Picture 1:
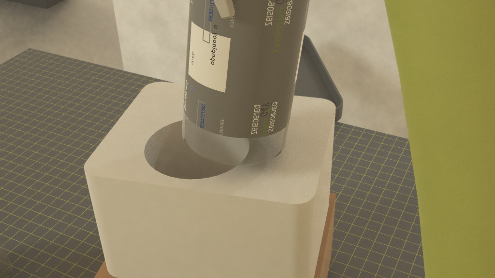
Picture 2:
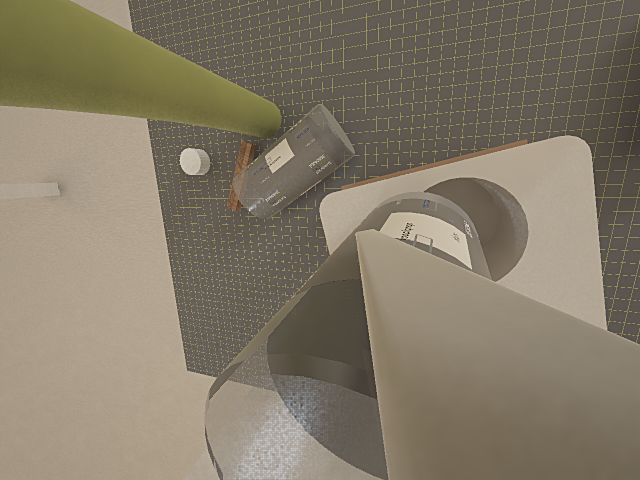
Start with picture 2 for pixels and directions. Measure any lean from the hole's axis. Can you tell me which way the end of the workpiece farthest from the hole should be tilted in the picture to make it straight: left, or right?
Right
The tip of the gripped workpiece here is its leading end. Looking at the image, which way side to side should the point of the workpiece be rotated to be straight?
Left
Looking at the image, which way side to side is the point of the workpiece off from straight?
Right
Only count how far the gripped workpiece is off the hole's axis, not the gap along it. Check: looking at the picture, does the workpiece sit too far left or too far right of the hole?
Too far left
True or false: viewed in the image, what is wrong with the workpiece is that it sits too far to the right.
False
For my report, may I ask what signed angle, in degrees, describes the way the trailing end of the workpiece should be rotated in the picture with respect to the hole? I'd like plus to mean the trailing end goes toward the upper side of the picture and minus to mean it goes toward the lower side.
+7°
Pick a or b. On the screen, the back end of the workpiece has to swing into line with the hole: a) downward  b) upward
b
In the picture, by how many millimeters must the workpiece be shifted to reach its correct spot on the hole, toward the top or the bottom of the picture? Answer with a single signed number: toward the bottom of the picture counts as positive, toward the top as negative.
-5 mm
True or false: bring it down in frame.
False
